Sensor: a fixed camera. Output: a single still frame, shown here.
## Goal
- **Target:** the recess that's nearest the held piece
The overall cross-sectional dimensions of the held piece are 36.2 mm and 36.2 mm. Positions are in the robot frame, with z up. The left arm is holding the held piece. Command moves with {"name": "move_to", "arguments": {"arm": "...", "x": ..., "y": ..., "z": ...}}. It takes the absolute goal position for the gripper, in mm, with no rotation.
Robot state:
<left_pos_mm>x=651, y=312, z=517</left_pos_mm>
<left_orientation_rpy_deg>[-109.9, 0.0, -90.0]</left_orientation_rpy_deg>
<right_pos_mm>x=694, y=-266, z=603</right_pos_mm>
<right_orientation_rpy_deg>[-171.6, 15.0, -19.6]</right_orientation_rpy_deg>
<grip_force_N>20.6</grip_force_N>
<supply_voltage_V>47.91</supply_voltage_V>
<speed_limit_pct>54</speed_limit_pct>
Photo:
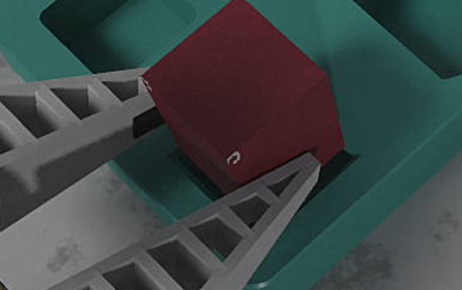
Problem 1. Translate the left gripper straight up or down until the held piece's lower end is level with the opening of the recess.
{"name": "move_to", "arguments": {"arm": "left", "x": 651, "y": 312, "z": 511}}
